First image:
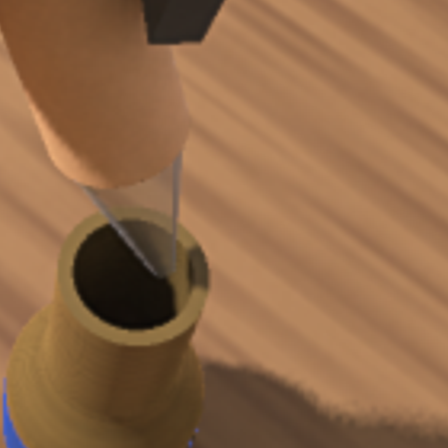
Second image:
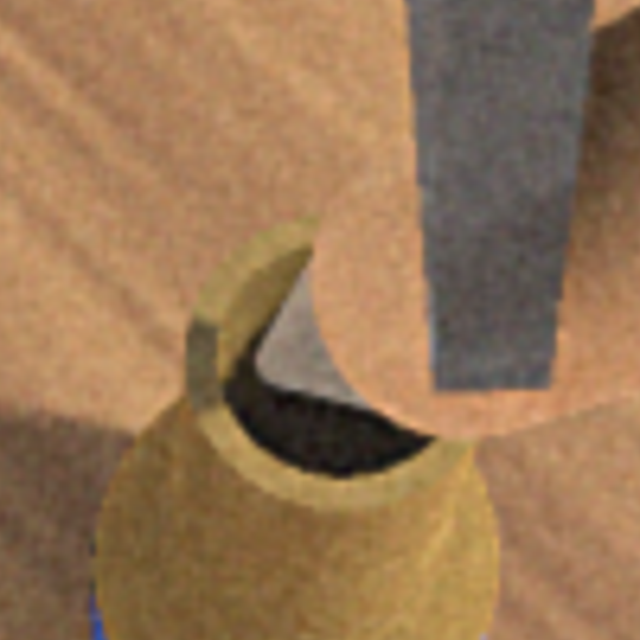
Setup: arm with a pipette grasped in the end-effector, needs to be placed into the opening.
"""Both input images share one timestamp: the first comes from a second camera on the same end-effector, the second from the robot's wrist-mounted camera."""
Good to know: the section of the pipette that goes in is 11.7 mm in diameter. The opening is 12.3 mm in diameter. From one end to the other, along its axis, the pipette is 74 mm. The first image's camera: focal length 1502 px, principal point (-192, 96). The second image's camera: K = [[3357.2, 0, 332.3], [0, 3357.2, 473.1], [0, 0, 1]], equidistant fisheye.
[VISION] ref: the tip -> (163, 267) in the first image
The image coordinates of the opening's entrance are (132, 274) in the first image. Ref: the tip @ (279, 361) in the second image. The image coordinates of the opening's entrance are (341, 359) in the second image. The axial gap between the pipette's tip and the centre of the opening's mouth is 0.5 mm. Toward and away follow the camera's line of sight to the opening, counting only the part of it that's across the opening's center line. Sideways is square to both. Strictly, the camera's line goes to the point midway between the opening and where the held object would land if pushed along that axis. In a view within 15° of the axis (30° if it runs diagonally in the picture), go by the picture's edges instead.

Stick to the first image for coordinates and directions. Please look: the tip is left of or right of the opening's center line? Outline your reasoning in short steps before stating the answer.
Tip at (163, 267), opening at (132, 274)
Gap along the axis ≈ 0.5 mm
Pushed straight in, it lands at (162, 269)
Its miss has a component of 27.5 px right
Scale that way ≈ 10.06 px/mm
Offset = 27.5 / 10.06 = 2.7 mm
Answer: right

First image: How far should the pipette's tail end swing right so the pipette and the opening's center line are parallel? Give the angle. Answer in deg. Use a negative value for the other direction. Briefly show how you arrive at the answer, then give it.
Tip at (163, 267)
30 mm back along its center line: (104, 91)
If it were straight, that would be at (203, 134)
The difference has a component of 107.6 px left
At about 11.89 px/mm, that's 107.6 / 11.89 = 9.0 mm
Its tail end leans asin(9.0 / 30) = 17° that way, so its tip points right
Answer: 17

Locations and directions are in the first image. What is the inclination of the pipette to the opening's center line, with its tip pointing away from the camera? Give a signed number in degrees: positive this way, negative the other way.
-5

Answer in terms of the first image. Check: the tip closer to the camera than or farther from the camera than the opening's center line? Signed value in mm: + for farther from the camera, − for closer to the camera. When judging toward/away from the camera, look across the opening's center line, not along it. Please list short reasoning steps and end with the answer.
The first image: tip at (163, 267), opening at (132, 274)
The second image: tip at (279, 361), opening at (341, 359)
Let g be the gap along the axis, d the offset away from the first image's camera, and s the offset to the right in the first image
s ≈ 2.7 mm
In the first image it looks 1.4 mm out along the axis: 0.38 g + 0.92 d - 0.02 s = 1.4
In the second image it looks -0.8 mm out along the axis: 0.33 g - 0.93 d + 0.14 s = -0.8
Solving: g = 0.4 mm, d = 1.4 mm
Answer: 1.4
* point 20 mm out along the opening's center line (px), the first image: (154, 191)
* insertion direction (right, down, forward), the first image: [0.09, 0.48, 0.87]
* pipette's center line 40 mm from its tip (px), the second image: (604, 222)
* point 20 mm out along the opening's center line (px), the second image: (373, 211)
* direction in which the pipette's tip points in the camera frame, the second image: [-0.32, 0.10, 0.94]
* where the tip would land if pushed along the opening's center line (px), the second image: (278, 365)

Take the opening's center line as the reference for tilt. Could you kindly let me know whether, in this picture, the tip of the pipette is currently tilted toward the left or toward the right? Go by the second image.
The tip is tilted toward the left.

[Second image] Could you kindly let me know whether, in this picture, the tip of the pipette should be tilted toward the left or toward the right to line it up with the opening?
The tip should be tilted toward the right.

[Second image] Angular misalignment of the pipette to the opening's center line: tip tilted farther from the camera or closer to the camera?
farther
